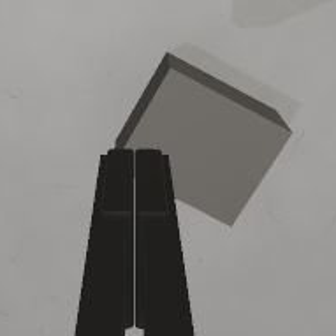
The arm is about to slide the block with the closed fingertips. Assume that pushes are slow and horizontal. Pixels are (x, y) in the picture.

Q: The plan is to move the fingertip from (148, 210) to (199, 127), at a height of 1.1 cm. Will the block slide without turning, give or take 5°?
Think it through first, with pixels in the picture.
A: In the picture, it goes mostly up.
The center of mass is at (198, 136).
The push's line passes through the center of mass.
Pushing up, through the center of mass, slides it with almost no turn.
Answer: Yes.
